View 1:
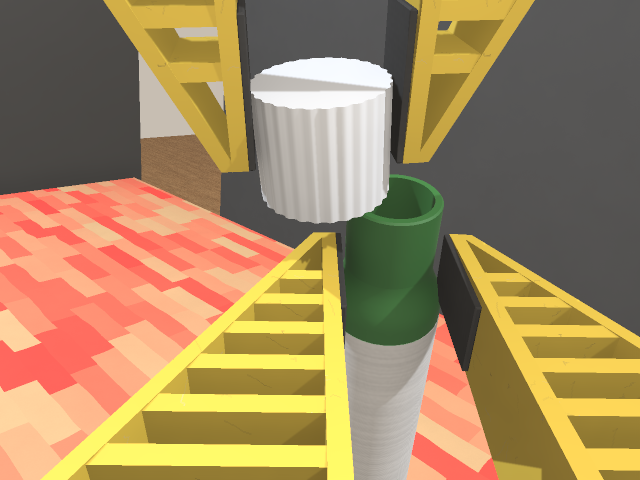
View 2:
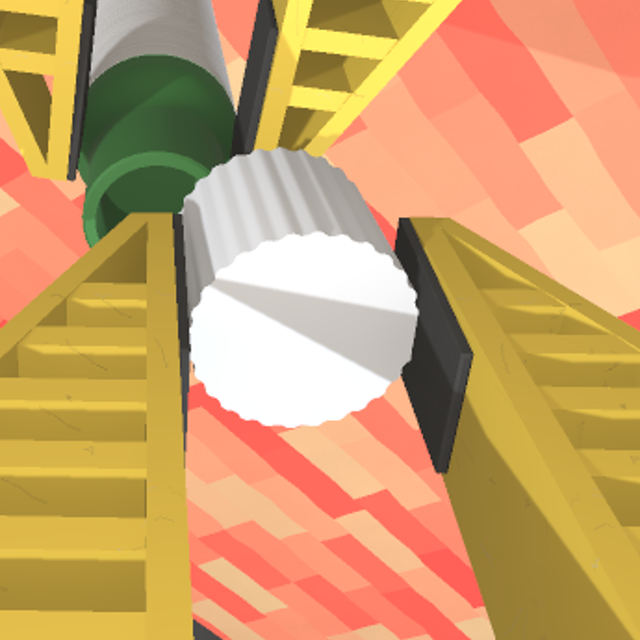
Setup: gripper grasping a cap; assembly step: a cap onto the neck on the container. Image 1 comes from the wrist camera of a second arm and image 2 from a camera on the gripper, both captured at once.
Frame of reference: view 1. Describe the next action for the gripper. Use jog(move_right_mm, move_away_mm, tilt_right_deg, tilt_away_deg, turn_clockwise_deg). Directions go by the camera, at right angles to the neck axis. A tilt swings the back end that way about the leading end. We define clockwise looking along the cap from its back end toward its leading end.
jog(11.9, 2.0, 3, 1, 0)

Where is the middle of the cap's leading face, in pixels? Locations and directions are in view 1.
(325, 187)

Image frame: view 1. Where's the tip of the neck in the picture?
(395, 197)

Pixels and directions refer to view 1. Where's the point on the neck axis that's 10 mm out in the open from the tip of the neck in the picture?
(401, 143)

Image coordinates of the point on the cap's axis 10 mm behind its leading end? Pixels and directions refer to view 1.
(322, 131)

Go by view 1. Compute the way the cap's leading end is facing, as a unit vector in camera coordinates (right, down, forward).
[0.05, 0.80, 0.60]

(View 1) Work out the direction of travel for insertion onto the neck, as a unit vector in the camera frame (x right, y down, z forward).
[0.00, 0.81, 0.59]

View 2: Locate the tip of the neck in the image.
(156, 222)

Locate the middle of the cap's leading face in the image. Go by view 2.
(270, 238)

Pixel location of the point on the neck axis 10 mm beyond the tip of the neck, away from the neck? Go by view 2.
(157, 269)

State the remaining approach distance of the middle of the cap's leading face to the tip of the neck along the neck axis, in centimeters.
0.24 cm

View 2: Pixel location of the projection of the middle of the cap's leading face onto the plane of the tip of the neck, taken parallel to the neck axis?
(267, 227)

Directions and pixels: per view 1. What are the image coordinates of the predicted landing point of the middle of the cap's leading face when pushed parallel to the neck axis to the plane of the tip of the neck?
(324, 199)
